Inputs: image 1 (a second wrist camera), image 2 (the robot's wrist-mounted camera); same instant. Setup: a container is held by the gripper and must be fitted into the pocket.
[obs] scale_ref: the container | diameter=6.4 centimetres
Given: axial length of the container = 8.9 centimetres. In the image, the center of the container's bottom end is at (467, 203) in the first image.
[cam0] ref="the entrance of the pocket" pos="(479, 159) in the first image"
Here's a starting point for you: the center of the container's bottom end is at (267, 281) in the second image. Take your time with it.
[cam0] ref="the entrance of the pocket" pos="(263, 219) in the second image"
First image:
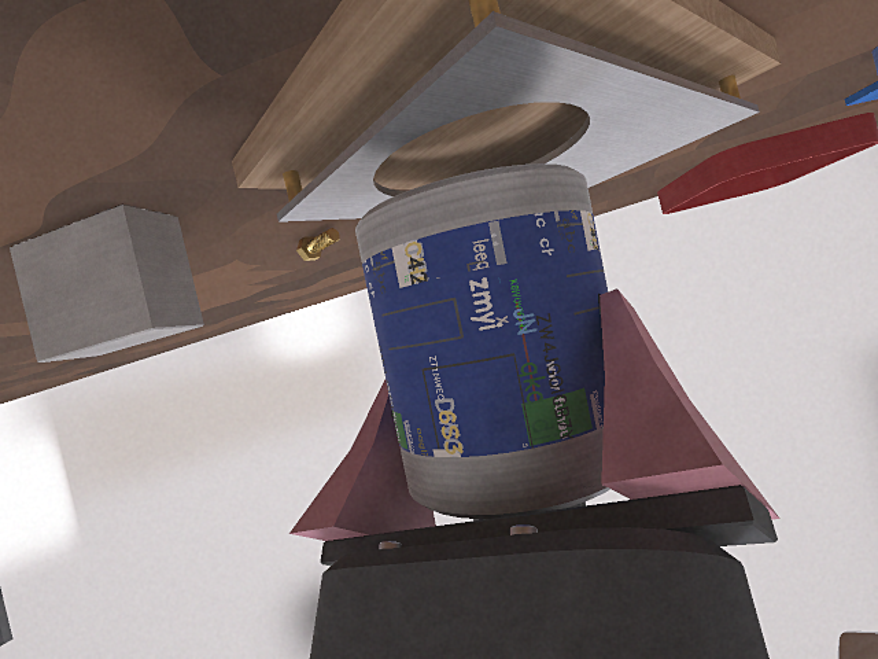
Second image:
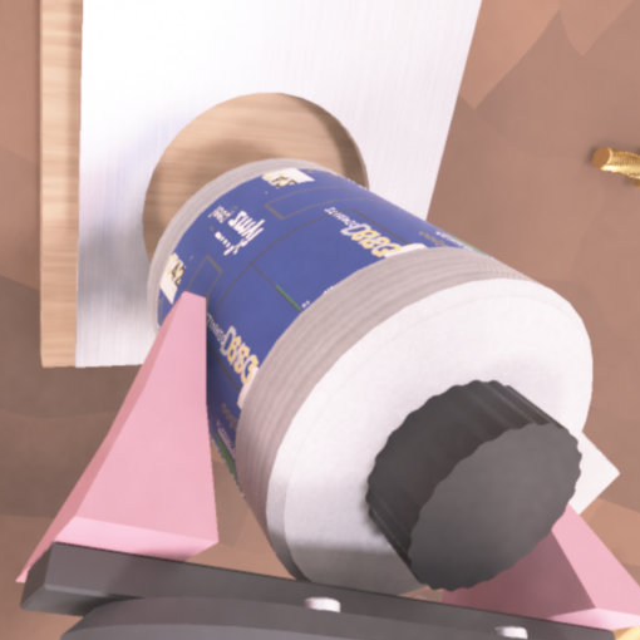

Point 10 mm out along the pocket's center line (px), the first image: (487, 191)
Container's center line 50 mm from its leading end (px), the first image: (502, 378)
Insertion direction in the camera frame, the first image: [-0.24, -0.97, 0.00]
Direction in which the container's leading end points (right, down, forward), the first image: [-0.20, -0.98, -0.02]
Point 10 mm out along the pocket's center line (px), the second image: (276, 230)
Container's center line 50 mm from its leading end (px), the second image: (366, 380)
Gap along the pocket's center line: 14.4 mm
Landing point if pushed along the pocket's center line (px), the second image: (249, 261)
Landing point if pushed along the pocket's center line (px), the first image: (455, 154)
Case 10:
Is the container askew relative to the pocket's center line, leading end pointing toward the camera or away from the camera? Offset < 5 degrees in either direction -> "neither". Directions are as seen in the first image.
neither
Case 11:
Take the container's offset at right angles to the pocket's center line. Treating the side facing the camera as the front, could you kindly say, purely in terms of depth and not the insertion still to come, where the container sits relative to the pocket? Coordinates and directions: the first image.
In front of it
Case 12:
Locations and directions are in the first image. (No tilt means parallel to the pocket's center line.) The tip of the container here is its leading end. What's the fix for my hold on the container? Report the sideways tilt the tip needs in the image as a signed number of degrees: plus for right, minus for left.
-2°
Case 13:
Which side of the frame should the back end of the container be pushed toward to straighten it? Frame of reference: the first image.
Right
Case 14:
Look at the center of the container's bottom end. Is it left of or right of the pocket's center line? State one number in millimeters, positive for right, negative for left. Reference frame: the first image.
-6.4
